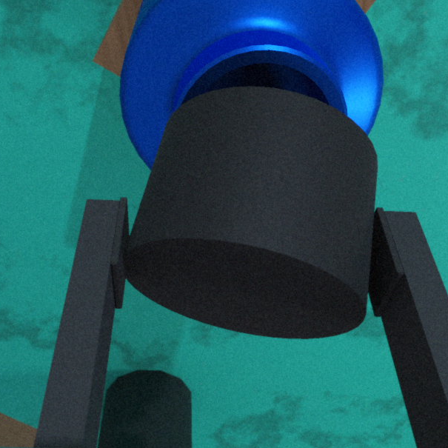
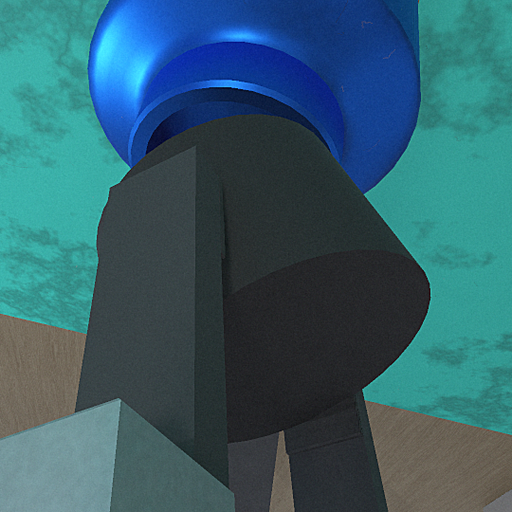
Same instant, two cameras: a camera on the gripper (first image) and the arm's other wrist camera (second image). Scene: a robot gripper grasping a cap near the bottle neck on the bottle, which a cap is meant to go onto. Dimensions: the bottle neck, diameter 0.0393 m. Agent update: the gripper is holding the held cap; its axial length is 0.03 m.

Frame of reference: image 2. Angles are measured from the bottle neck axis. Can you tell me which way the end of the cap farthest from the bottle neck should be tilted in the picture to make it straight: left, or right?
Left
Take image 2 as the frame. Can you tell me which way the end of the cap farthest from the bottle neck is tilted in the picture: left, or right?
Right
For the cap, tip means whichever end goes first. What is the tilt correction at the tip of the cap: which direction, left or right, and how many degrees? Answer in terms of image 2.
Right, 30°
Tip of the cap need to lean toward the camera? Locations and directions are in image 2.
Yes
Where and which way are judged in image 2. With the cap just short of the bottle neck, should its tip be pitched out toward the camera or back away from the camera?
Out toward the camera
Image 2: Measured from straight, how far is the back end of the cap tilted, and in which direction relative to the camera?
8°, toward the camera
